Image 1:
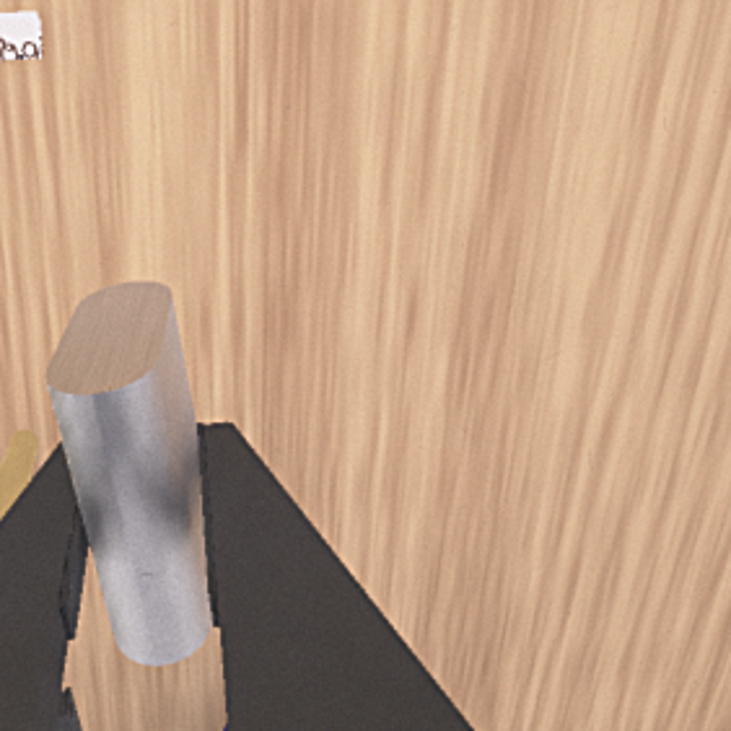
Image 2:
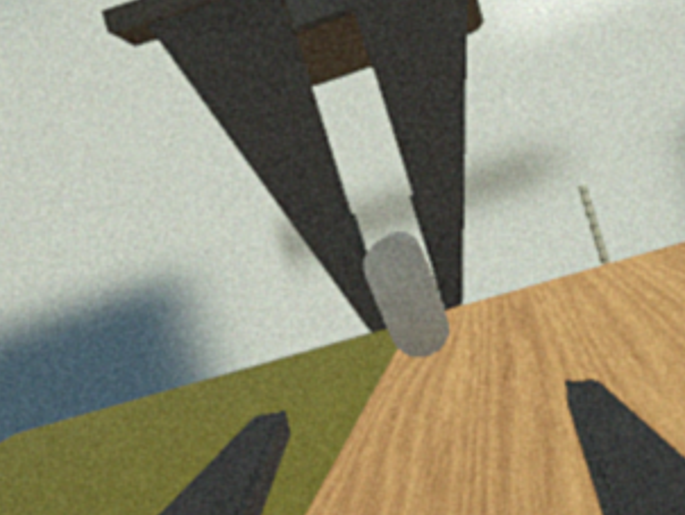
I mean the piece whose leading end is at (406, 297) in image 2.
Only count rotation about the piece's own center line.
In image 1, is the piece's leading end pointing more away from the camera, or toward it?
away
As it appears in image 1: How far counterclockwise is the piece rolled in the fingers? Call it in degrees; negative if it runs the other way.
-5
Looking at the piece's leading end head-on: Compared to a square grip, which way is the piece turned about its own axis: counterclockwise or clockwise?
counterclockwise
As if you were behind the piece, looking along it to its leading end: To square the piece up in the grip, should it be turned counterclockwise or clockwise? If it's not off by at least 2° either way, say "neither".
counterclockwise
